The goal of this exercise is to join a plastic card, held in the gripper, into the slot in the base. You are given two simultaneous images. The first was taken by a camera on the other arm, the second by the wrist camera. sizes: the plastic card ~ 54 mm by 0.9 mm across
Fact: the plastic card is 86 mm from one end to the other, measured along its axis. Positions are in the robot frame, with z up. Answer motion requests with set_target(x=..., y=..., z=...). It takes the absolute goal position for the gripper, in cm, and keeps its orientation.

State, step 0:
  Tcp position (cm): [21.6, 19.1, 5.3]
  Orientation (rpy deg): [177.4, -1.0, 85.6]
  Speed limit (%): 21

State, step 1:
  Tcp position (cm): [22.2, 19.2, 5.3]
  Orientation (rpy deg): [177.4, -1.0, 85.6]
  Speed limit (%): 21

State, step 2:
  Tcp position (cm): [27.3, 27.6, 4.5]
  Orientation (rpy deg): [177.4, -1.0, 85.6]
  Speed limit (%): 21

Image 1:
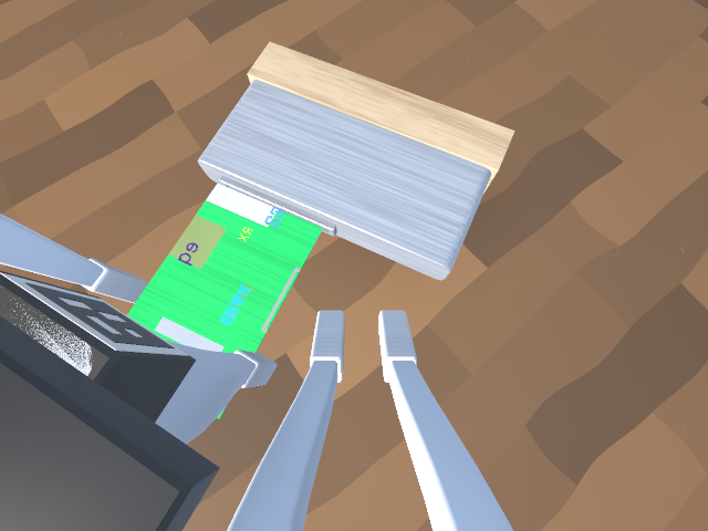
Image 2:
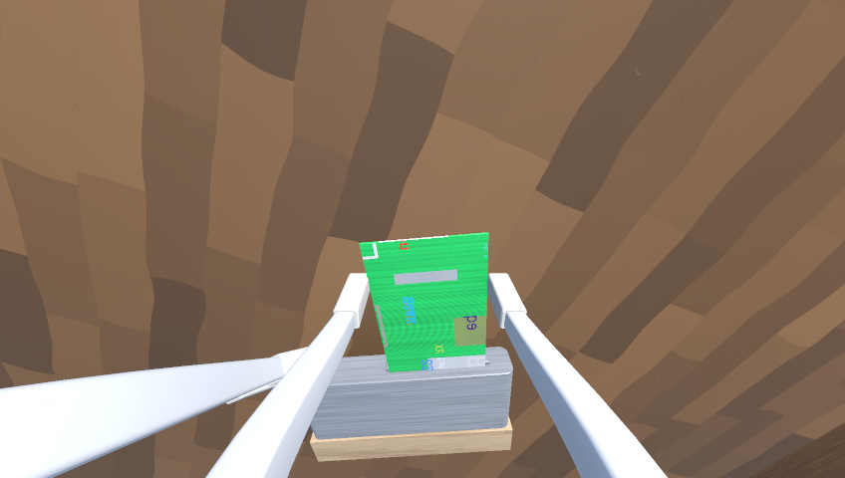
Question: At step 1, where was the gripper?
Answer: [22.2, 19.2, 5.3]
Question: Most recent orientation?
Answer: [177.4, -1.0, 85.6]
